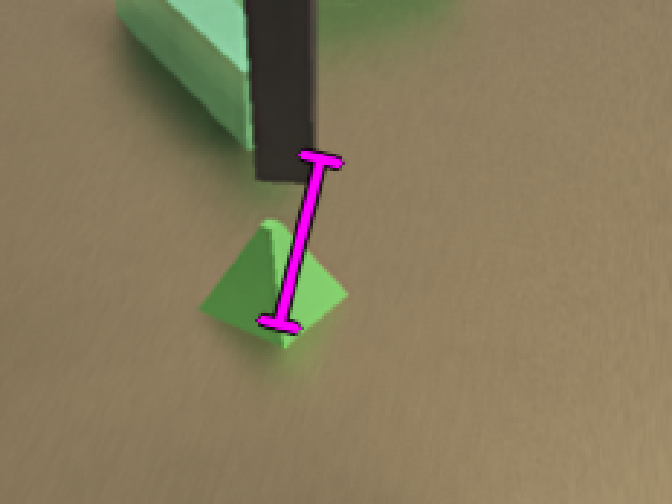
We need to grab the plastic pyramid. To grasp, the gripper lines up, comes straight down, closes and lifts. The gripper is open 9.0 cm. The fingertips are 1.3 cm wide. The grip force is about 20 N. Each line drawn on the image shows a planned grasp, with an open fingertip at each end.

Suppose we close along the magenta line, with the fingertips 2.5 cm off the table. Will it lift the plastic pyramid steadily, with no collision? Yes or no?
No
